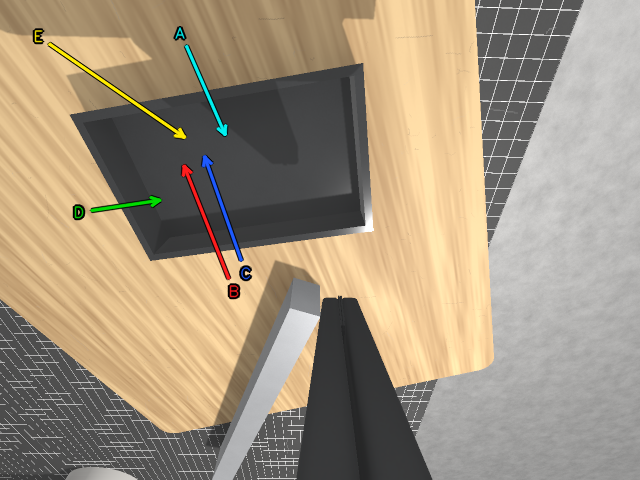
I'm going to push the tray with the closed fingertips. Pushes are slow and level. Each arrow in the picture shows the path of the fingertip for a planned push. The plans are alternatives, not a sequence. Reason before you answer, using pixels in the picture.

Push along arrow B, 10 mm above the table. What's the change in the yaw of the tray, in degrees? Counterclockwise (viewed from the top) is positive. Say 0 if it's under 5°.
Center of mass: [245, 170]
Path: [228, 278] to [184, 166]
Looking along the push, its line passes 30 mm left of the center of mass.
Pushing on the left turns it clockwise.
Answer: -33

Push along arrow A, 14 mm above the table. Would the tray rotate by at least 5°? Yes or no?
Center of mass: [245, 170]
Path: [186, 46] to [225, 134]
The line of the push goes through the center of mass.
That leaves almost no lever to turn it.
Answer: No
